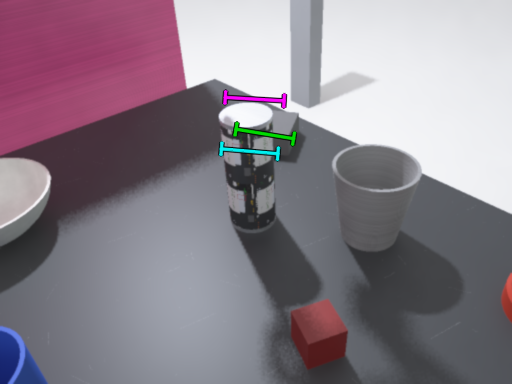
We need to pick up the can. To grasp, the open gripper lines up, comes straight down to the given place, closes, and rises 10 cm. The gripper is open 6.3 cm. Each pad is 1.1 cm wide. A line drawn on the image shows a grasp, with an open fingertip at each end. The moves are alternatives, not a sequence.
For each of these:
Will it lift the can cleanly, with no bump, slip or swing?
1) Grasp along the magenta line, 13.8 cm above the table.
No.
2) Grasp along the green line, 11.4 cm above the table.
No.
